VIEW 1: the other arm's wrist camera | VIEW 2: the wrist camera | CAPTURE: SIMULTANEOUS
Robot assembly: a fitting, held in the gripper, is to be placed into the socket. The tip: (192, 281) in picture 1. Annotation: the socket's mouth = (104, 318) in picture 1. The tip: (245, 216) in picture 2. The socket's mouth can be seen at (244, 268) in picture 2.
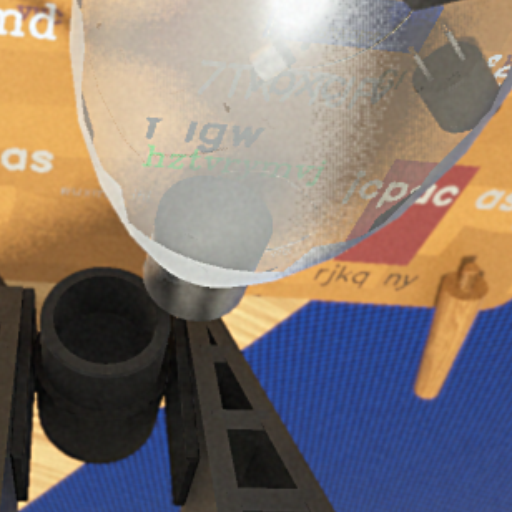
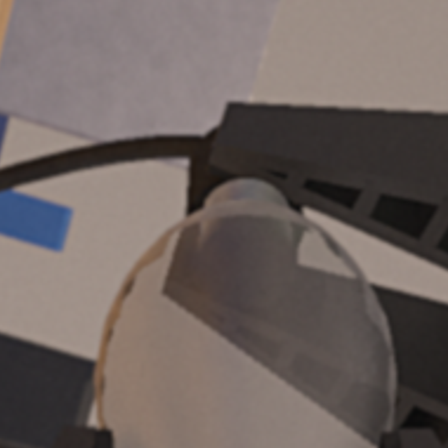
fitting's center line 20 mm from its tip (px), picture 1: (229, 175)
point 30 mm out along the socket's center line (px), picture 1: (118, 163)
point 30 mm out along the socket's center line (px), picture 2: (246, 393)
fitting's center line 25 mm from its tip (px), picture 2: (244, 312)
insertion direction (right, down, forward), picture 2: [0.05, -0.74, 0.67]
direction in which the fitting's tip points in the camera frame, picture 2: [0.07, -0.70, 0.71]
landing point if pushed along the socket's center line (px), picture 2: (245, 204)
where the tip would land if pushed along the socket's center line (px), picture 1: (188, 294)

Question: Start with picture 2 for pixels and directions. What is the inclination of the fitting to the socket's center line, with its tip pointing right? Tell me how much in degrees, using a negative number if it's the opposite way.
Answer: 1

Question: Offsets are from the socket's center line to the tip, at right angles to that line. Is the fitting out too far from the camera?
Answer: No

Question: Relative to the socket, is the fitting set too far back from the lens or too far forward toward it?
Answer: Too far forward toward the lens, 12 mm.

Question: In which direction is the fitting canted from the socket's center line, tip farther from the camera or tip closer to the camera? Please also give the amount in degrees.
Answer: 4° farther

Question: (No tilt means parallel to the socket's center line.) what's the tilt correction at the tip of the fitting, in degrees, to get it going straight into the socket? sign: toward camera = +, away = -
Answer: +4°

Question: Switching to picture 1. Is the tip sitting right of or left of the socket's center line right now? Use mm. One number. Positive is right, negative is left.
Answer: 11
